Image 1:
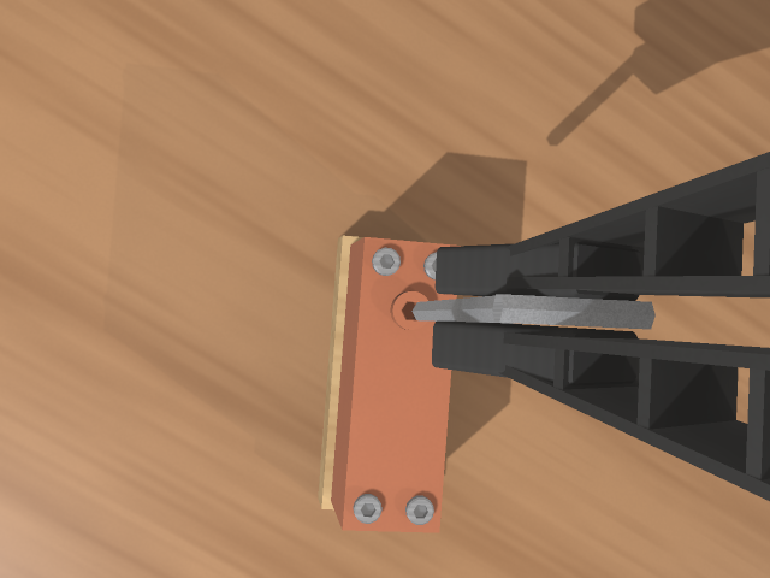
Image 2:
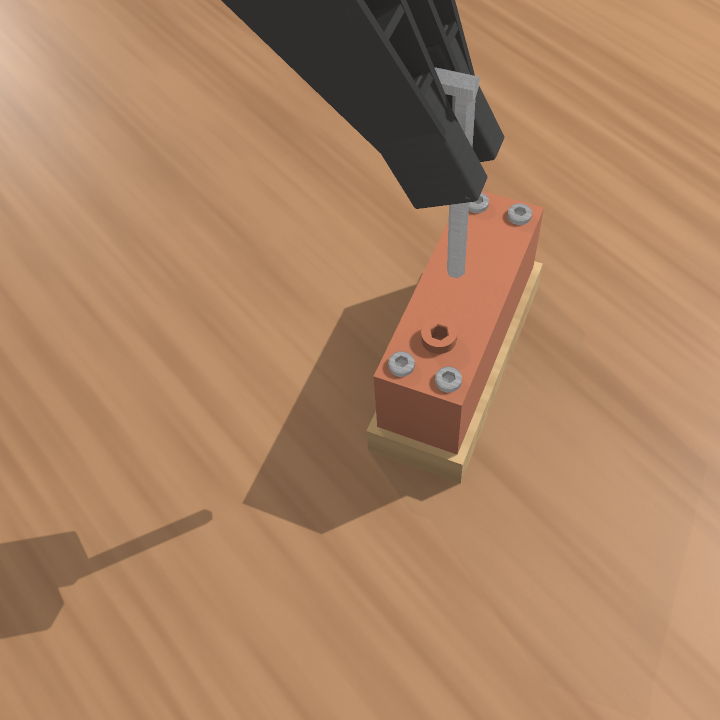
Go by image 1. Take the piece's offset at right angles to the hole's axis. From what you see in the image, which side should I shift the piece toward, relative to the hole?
The right

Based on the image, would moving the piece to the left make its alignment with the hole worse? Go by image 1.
Yes
